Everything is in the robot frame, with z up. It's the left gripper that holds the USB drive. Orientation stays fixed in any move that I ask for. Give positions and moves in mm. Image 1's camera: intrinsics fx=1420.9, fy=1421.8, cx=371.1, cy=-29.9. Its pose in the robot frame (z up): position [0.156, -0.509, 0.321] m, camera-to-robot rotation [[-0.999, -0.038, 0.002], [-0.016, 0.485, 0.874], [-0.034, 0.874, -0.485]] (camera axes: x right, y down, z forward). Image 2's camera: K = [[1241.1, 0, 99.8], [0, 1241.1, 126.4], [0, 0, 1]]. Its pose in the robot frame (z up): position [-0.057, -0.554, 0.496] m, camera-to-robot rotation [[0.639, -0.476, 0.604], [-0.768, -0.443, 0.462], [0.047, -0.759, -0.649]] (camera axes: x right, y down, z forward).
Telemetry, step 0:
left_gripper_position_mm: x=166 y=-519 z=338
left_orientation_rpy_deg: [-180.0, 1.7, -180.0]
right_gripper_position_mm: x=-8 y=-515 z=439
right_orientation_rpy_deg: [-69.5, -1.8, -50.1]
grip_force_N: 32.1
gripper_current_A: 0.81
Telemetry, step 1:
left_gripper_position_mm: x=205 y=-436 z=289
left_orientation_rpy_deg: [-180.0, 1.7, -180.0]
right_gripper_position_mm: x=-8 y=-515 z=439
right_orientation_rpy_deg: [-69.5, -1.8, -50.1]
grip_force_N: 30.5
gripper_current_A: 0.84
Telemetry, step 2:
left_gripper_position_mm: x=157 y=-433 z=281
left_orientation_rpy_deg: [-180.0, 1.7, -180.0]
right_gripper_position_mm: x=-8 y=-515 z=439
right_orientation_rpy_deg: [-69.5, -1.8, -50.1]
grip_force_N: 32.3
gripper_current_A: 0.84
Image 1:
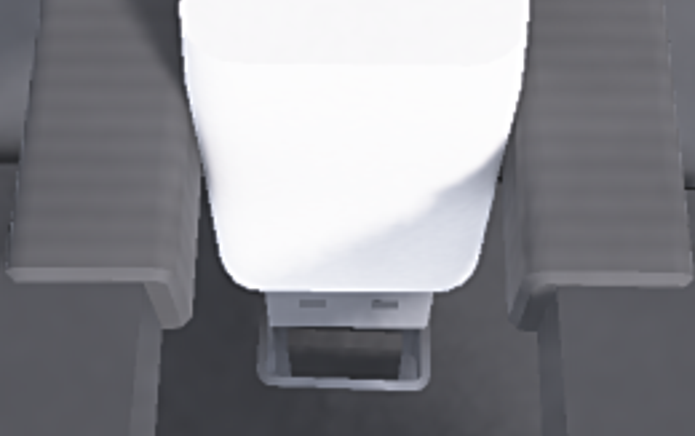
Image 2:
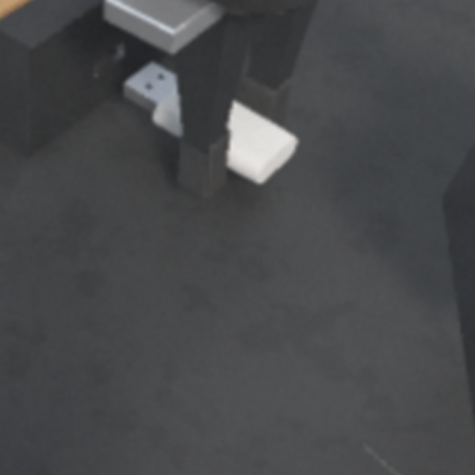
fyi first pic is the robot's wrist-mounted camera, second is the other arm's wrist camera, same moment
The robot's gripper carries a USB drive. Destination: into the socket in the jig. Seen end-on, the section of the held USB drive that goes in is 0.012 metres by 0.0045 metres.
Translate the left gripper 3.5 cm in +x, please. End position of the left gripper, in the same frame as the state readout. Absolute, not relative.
x=192 y=-433 z=281

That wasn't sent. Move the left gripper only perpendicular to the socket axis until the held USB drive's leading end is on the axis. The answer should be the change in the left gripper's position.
x=0 y=0 z=1
